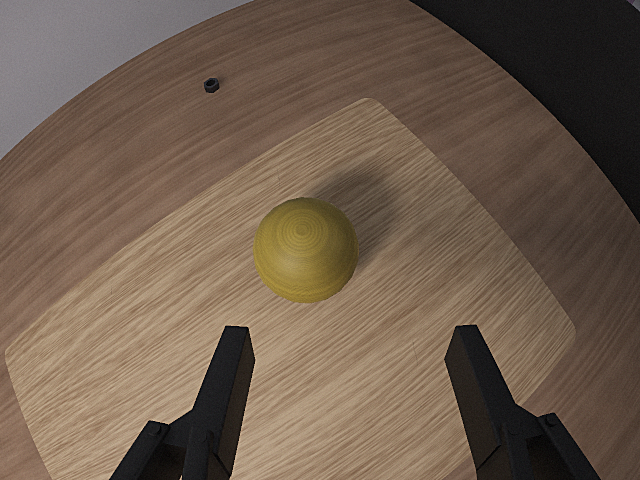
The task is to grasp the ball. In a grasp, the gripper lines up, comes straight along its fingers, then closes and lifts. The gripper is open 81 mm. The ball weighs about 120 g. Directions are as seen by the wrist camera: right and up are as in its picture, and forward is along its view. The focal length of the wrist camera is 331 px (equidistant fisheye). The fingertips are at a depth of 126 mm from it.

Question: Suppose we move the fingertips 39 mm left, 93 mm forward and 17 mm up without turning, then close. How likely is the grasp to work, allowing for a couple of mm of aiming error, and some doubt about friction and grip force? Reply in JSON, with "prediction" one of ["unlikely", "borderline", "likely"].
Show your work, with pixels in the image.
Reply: Open fingertips: [223, 277] and [341, 279]
Their height above the table: 36 mm
Way in: a finger hits the ball at [343, 275].
Answer: {"prediction": "unlikely"}
